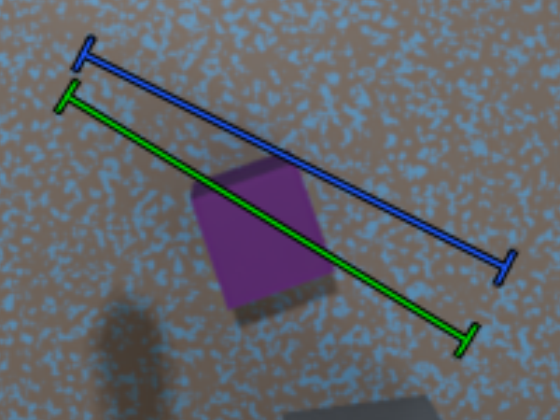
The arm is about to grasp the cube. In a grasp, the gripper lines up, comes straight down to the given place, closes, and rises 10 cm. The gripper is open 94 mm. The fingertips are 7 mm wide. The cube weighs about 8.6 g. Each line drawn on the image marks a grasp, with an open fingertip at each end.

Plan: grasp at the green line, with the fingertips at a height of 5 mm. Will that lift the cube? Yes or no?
Yes
